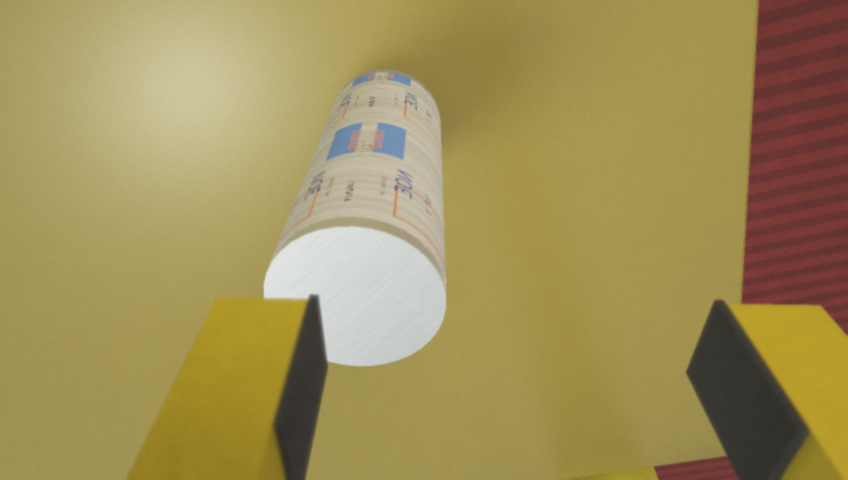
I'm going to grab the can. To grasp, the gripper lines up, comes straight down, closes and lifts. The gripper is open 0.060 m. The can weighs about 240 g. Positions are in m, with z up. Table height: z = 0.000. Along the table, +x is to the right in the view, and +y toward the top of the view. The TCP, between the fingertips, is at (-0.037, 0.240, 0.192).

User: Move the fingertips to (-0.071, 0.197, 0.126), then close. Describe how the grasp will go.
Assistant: It's held firmly, and lifts cleanly.

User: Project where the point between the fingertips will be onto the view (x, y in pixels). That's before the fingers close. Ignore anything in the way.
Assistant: (358, 282)

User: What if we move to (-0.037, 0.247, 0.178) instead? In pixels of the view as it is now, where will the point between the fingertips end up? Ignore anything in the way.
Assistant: (505, 243)

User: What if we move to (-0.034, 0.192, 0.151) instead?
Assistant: (486, 356)
